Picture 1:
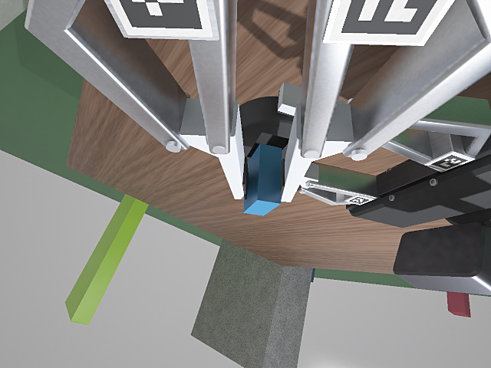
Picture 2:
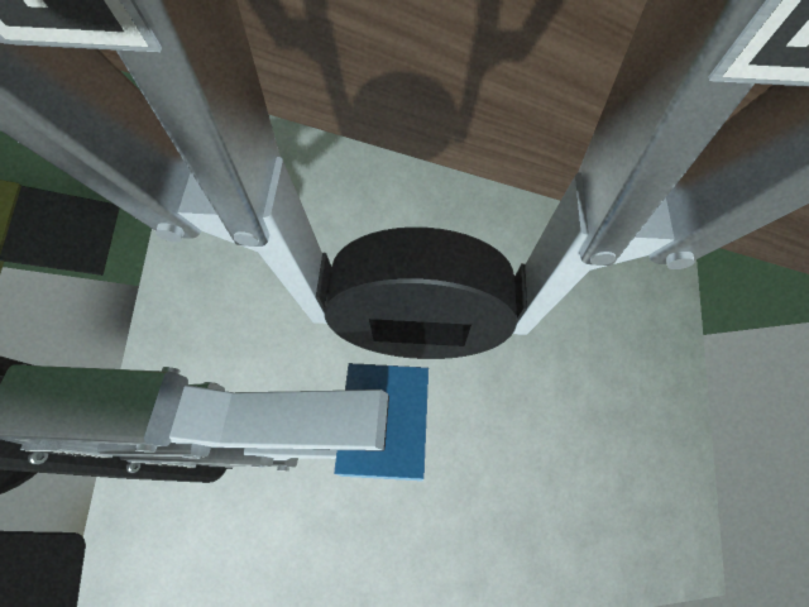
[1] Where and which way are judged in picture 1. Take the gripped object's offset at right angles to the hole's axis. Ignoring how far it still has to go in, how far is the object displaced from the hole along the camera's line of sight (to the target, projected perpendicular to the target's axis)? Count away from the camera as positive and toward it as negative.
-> -9.9 mm
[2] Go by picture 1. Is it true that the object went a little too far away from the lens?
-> No
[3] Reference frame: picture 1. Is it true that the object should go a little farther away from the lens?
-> Yes
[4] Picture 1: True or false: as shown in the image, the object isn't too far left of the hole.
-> False
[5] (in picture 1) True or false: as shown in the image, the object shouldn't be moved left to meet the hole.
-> True
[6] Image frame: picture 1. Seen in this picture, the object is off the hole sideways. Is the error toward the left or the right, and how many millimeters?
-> Toward the left, 2.2 mm
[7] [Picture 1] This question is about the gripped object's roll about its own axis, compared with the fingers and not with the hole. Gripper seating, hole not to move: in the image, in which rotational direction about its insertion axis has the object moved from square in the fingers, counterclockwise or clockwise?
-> Clockwise
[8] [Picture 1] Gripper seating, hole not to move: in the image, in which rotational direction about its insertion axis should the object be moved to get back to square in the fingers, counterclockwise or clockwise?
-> Counterclockwise
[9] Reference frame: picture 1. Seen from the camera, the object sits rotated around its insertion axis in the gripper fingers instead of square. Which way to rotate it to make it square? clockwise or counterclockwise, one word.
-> counterclockwise
